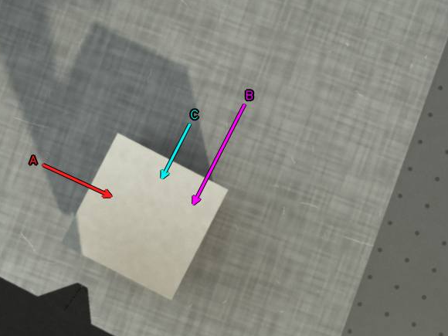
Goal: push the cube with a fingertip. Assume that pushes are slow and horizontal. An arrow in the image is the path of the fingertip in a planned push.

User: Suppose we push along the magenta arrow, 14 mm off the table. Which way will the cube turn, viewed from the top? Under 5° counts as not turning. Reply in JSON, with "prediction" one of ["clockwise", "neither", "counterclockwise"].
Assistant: {"prediction": "clockwise"}
